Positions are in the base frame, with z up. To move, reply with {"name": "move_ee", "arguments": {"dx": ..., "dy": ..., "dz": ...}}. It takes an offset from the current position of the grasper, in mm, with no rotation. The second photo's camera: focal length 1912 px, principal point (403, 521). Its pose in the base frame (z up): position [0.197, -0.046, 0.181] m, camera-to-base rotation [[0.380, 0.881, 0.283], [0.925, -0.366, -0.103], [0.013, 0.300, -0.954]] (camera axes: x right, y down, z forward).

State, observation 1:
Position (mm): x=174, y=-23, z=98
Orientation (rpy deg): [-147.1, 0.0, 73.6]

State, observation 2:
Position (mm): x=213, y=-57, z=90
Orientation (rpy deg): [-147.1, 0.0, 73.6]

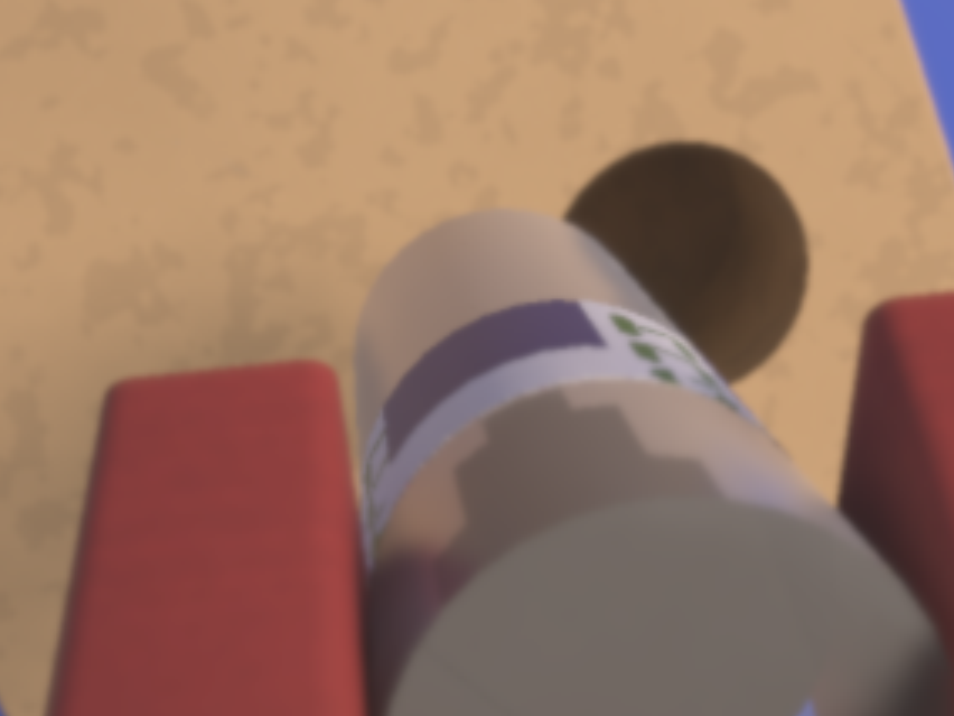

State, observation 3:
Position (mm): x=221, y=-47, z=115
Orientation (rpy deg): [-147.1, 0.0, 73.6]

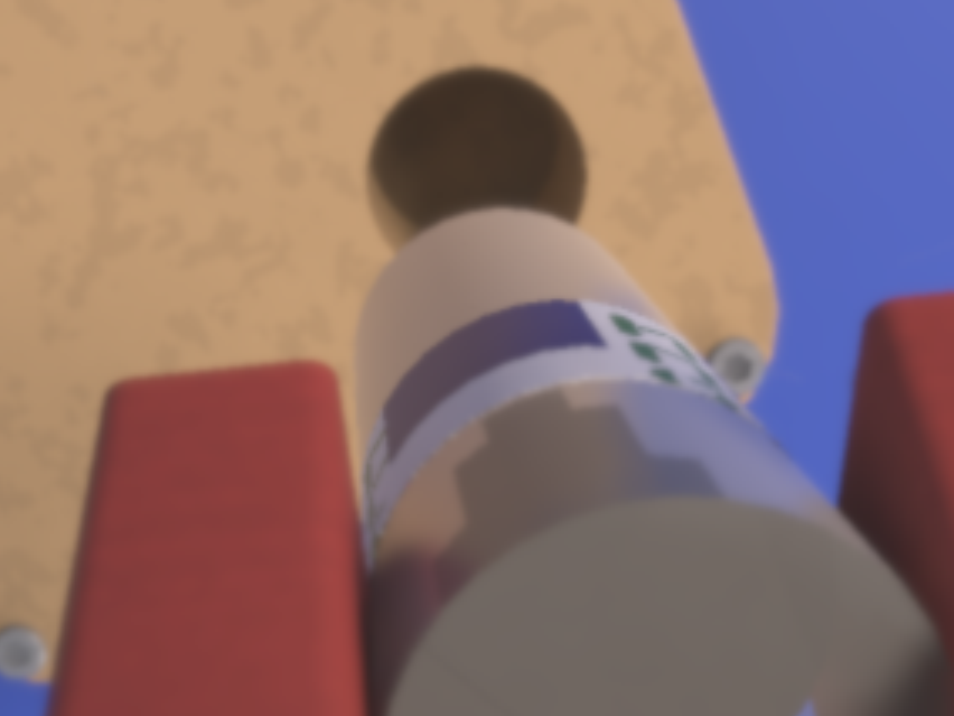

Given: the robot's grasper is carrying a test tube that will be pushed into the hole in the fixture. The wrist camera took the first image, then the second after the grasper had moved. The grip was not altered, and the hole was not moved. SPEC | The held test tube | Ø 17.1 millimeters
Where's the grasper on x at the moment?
221 mm
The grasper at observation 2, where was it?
x=213, y=-57, z=90
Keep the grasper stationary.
{"name": "move_ee", "arguments": {"dx": 0, "dy": 0, "dz": 0}}
